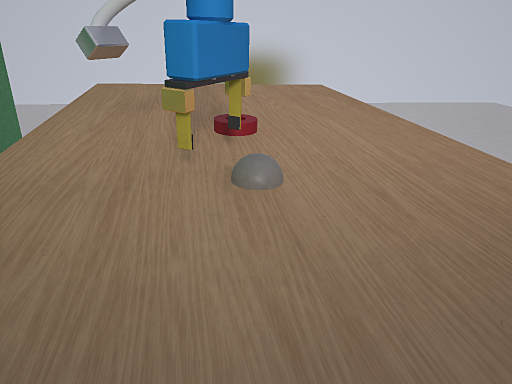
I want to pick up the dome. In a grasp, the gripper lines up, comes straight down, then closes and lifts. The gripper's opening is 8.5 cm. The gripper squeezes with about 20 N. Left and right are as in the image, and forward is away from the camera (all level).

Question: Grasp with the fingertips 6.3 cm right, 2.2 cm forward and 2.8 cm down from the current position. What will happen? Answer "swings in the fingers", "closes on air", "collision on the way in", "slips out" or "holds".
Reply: collision on the way in
